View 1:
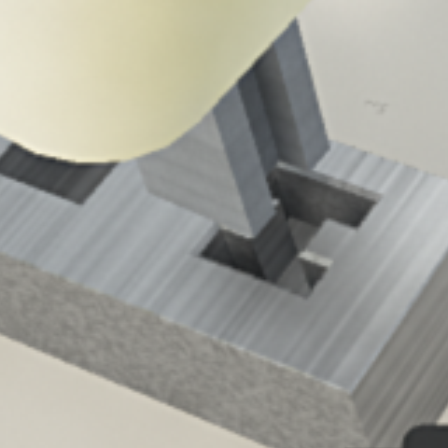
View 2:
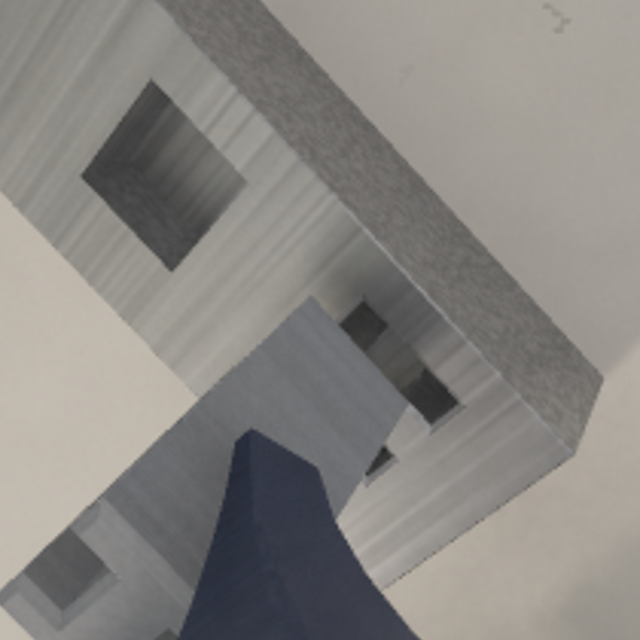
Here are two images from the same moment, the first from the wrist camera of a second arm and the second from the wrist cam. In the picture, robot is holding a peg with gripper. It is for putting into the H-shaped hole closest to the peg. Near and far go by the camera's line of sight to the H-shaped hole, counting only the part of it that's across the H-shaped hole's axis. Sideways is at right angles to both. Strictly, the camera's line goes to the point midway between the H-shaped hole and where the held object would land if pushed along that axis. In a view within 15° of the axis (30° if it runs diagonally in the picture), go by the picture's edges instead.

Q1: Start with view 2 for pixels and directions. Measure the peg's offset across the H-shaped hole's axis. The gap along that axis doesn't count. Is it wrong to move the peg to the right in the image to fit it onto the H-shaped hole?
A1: No
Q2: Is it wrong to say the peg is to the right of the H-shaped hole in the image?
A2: Yes
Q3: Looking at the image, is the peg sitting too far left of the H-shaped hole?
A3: Yes
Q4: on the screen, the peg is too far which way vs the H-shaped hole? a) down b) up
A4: b
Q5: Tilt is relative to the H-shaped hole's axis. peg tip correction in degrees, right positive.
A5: 2.3
